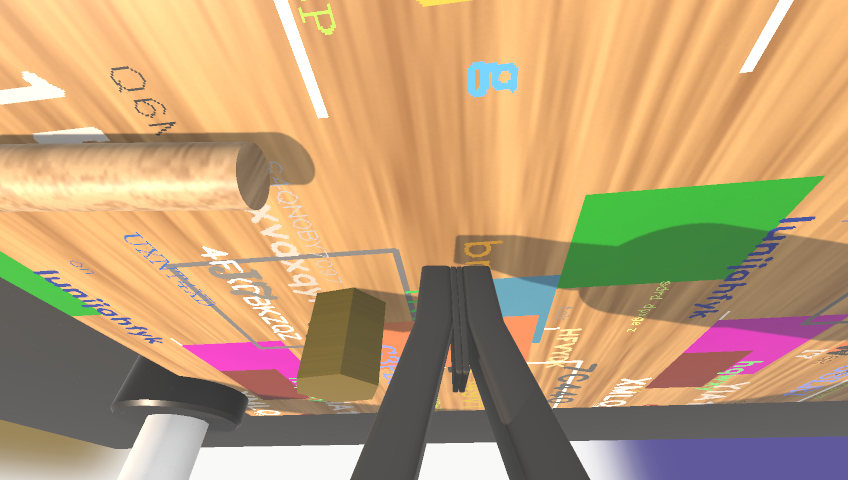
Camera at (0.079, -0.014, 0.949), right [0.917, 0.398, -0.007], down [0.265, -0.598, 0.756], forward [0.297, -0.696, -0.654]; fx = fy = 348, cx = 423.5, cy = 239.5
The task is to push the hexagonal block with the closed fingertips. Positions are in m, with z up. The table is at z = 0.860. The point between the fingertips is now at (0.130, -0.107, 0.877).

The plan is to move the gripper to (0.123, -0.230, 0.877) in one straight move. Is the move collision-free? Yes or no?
No
